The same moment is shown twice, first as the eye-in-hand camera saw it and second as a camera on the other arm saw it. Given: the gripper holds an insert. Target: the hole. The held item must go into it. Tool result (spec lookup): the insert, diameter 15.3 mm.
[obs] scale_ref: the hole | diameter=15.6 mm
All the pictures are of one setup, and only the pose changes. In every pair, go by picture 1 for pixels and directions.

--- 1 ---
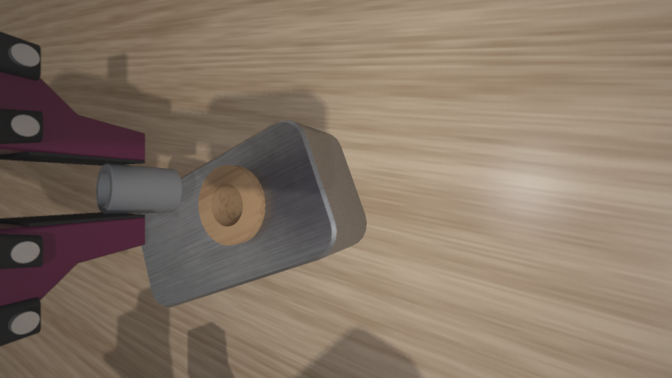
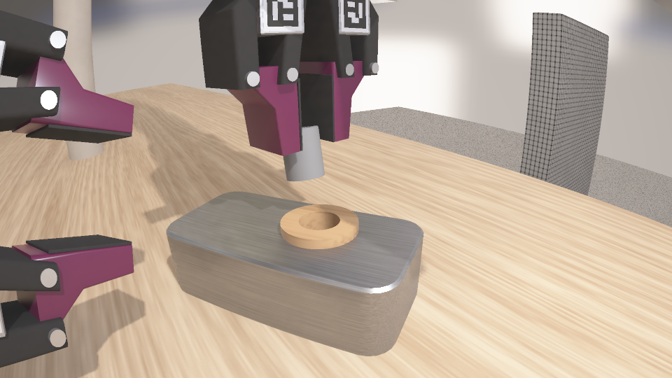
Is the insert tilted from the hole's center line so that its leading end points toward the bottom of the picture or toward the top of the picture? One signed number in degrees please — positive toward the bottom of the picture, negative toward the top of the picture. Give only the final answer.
3
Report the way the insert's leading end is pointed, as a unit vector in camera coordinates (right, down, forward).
[0.61, 0.04, 0.79]

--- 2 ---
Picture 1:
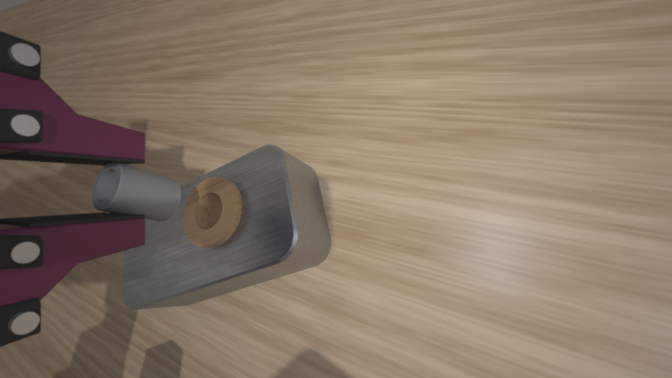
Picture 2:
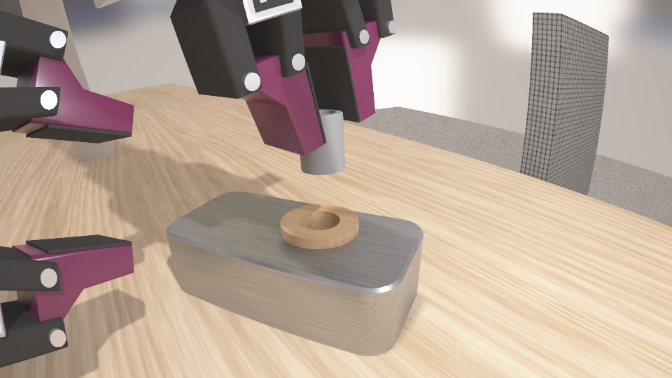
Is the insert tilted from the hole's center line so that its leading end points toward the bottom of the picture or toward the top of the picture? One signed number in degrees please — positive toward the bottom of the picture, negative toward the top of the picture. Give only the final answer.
0
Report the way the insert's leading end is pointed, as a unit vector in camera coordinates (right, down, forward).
[0.46, 0.25, 0.85]

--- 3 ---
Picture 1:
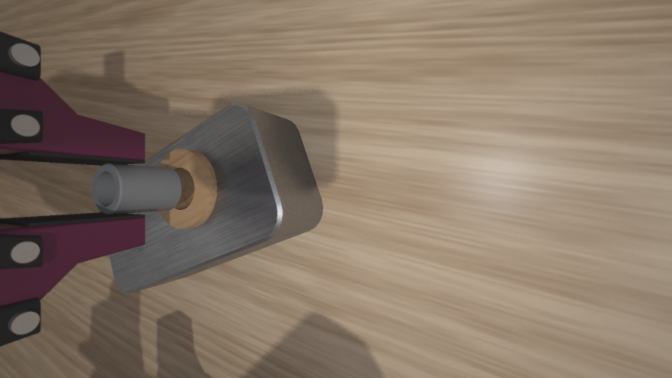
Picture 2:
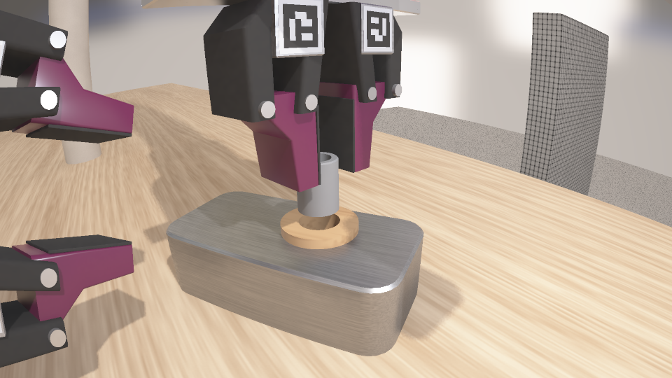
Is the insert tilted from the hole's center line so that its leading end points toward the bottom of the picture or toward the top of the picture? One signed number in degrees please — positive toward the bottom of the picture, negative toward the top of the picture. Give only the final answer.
0
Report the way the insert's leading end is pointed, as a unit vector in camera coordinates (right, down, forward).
[0.44, 0.00, 0.90]

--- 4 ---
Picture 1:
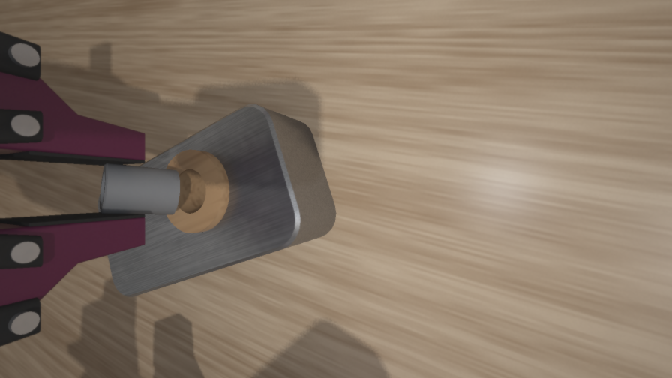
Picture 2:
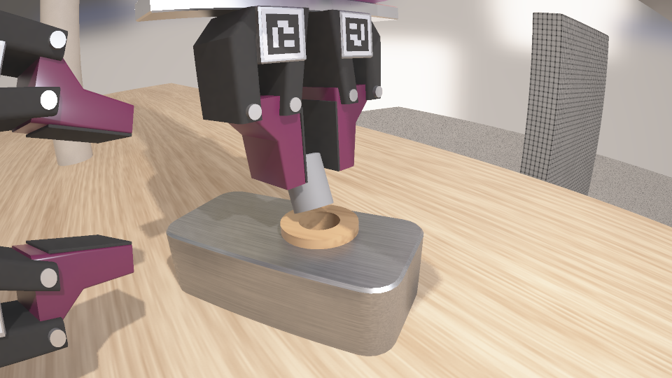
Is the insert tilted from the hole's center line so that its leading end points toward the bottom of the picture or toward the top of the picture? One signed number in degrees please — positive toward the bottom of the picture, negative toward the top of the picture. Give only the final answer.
5
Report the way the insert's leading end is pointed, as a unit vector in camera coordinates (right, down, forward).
[0.75, 0.08, 0.65]

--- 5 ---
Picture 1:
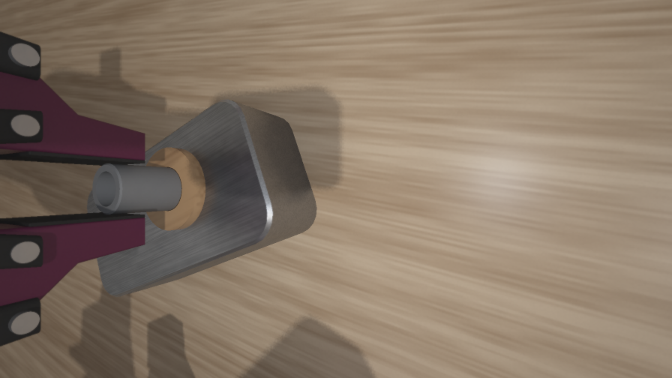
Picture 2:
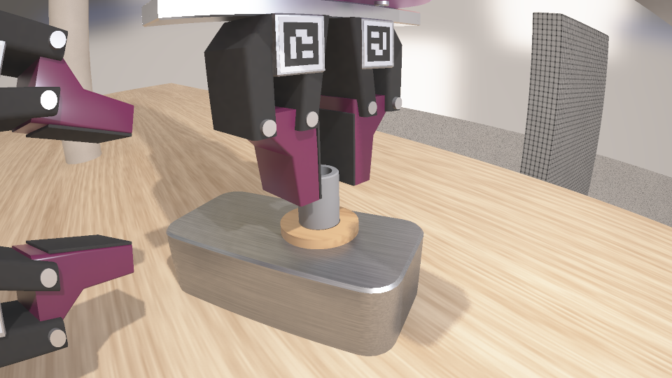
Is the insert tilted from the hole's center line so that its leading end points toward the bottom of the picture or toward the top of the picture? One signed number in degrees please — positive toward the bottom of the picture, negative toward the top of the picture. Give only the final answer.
0
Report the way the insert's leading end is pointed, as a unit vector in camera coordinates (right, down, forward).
[0.44, 0.00, 0.90]
